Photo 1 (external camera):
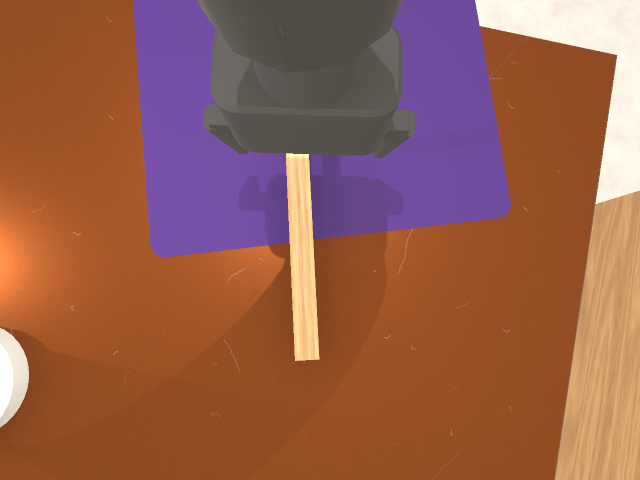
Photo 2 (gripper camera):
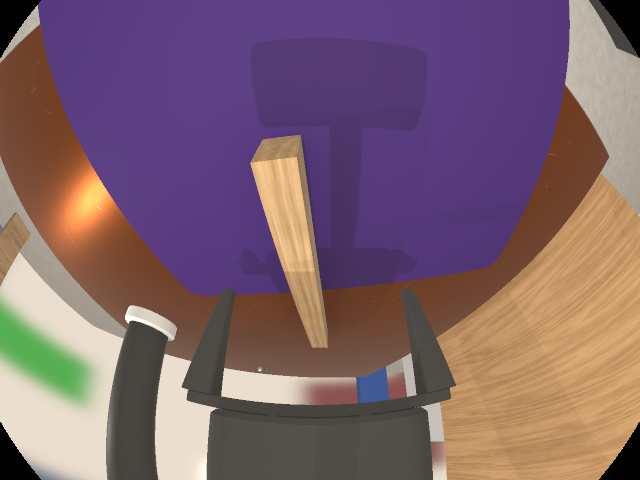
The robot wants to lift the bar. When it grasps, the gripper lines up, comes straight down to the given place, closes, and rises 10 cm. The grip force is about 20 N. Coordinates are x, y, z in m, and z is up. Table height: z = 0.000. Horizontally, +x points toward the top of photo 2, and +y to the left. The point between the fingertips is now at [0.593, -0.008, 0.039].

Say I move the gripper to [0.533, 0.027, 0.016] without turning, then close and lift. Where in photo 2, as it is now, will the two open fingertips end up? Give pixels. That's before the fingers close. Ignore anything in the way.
[224, 301] and [335, 304]

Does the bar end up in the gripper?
Yes

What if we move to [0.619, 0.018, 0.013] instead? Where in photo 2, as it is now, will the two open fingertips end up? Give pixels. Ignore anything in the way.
[193, 229] and [357, 227]

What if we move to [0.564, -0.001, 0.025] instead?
[241, 294] and [376, 295]

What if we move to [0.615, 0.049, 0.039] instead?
[142, 265] and [300, 270]

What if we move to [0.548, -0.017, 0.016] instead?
[268, 296] and [390, 294]

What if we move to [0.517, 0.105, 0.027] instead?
[161, 311] and [246, 321]
